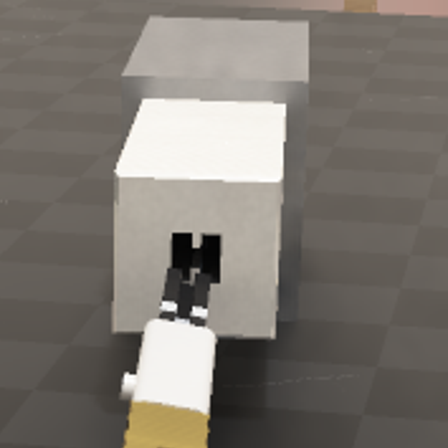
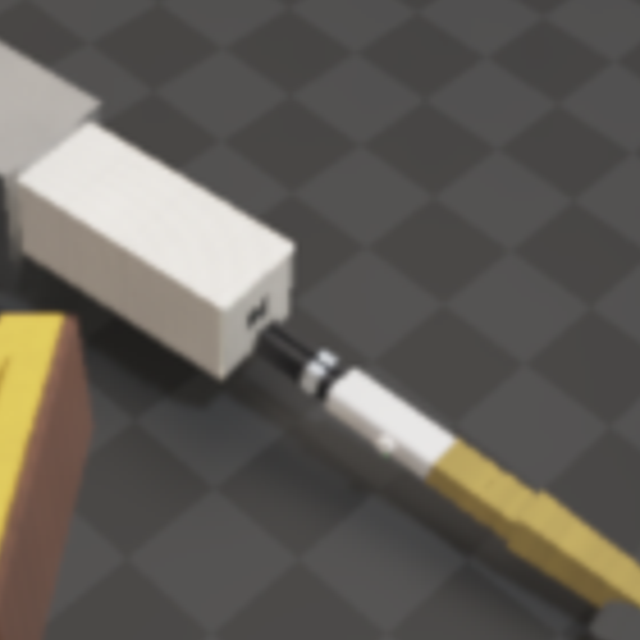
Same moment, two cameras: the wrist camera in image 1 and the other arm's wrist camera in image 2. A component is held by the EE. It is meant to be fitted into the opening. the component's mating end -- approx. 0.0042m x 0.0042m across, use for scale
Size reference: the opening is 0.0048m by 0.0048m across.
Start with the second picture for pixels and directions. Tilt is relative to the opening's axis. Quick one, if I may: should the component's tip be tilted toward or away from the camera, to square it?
Away

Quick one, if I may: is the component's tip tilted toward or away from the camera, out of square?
Toward

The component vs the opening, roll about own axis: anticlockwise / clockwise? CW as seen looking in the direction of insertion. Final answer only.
clockwise

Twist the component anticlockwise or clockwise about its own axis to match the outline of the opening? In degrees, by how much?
anticlockwise, 9 degrees

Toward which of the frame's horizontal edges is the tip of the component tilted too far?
Toward the top edge

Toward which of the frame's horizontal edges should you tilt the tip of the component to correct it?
Toward the bottom edge

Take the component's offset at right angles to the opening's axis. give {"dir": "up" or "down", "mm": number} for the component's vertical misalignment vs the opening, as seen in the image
{"dir": "down", "mm": 2}

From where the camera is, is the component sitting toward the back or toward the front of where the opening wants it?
back

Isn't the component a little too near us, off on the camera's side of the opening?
No
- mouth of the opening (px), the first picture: (195, 257)
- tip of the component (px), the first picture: (185, 289)
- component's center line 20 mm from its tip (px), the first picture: (174, 370)
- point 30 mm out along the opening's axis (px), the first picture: (178, 345)
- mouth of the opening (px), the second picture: (257, 312)
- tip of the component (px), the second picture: (261, 332)
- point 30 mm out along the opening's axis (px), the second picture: (423, 416)
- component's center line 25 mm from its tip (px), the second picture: (396, 428)
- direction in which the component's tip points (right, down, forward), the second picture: [-0.80, -0.54, 0.26]
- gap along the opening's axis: 1 mm
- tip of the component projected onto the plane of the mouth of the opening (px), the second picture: (253, 328)
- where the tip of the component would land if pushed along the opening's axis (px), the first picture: (186, 285)
